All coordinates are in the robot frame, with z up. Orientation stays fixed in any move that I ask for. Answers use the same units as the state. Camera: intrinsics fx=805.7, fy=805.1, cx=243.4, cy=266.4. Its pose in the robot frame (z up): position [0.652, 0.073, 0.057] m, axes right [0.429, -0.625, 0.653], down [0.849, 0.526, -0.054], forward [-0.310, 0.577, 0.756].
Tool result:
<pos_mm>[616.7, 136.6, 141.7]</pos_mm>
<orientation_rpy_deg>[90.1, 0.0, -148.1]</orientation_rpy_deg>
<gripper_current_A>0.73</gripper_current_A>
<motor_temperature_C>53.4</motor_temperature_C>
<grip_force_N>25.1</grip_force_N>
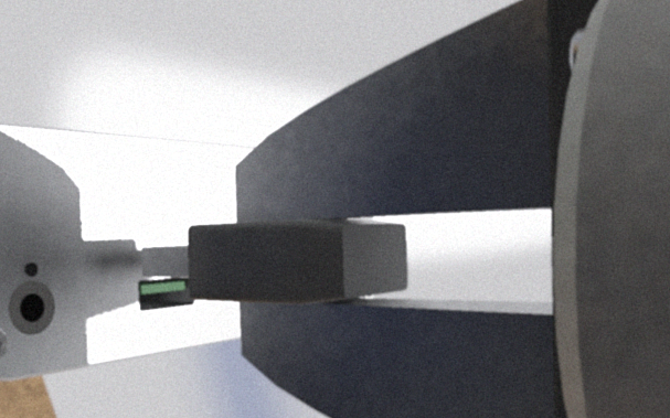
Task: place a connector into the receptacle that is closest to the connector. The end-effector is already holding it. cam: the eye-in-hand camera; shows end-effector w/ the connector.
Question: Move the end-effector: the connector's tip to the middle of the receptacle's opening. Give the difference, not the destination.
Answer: [1.7, 7.8, 4.5]
